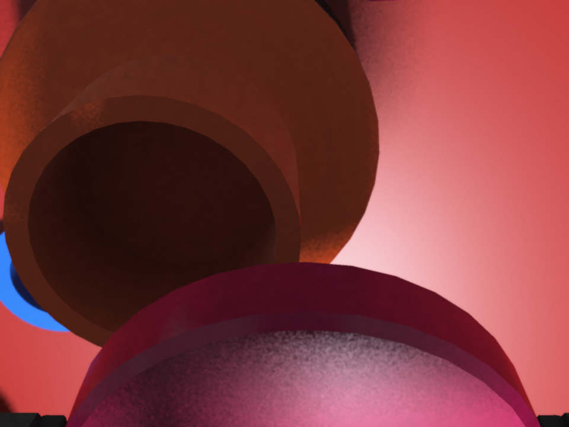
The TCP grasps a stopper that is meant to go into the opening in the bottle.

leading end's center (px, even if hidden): [297, 348]
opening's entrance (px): [153, 240]
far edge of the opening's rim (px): [143, 340]
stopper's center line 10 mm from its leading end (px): [299, 408]
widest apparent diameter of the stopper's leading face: 201 px
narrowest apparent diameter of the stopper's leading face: 155 px
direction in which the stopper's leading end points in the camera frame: [0.00, -0.49, 0.87]
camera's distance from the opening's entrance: 9.0 cm
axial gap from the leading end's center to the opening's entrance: 11.8 mm
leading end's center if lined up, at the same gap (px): [135, 286]
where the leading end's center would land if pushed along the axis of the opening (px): [296, 296]

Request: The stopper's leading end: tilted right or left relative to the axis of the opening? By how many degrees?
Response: 0°

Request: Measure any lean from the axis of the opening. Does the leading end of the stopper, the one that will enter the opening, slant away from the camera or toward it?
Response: toward

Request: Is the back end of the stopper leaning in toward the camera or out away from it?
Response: away

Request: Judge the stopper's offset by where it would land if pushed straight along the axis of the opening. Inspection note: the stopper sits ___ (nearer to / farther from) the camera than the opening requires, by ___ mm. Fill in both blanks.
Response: Farther from, 5.6 mm

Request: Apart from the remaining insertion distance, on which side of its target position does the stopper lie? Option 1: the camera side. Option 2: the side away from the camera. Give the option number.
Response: 2
